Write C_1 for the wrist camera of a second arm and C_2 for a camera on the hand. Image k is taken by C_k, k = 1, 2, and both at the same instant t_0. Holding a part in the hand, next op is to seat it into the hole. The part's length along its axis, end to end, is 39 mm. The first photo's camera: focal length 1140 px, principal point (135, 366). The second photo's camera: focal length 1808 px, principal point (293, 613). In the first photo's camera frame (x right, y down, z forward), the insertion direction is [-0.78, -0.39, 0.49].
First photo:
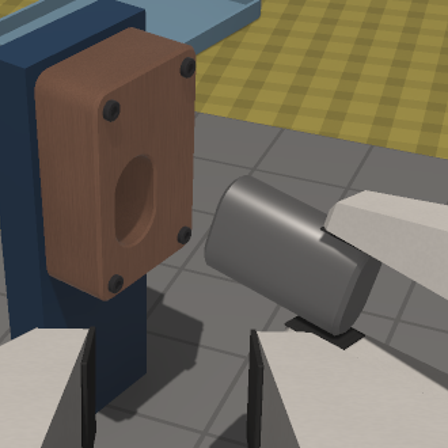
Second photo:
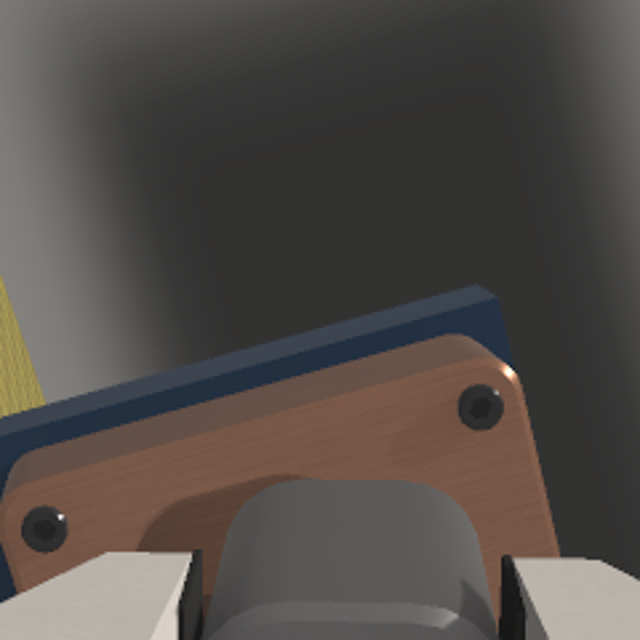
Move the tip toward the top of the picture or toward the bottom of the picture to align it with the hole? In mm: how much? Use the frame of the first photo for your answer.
4 mm down
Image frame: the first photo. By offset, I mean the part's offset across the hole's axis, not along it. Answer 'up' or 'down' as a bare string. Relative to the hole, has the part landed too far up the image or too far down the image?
up
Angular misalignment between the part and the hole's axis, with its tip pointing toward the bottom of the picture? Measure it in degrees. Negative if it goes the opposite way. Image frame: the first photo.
-6
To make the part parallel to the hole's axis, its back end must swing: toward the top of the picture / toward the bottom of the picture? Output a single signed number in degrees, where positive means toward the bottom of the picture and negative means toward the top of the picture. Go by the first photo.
-6
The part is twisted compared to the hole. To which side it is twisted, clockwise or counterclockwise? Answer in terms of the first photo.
Clockwise
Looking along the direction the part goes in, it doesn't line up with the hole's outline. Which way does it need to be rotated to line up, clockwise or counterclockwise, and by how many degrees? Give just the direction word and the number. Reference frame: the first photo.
counterclockwise 15
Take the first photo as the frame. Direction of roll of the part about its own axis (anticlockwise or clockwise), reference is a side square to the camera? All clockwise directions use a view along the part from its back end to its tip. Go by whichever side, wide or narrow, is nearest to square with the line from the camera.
Anticlockwise
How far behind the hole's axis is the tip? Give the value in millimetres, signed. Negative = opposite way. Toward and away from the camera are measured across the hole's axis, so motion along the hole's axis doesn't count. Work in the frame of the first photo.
-12
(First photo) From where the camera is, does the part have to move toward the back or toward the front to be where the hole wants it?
back
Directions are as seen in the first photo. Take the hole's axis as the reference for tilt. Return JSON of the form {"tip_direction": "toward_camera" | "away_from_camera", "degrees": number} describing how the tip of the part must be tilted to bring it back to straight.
{"tip_direction": "away_from_camera", "degrees": 5}
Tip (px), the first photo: (225, 219)
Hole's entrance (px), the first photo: (136, 201)
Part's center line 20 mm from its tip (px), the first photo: (292, 255)
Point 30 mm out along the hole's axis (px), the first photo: (226, 238)
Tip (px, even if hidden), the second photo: (351, 553)
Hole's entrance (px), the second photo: (244, 560)
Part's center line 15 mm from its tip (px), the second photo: (351, 602)
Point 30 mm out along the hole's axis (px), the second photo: (262, 635)
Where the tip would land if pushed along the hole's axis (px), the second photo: (317, 479)
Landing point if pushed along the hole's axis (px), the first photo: (119, 177)
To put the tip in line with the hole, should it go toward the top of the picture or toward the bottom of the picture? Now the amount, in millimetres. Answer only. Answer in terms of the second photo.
10 mm down
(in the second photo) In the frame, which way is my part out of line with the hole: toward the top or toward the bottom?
top
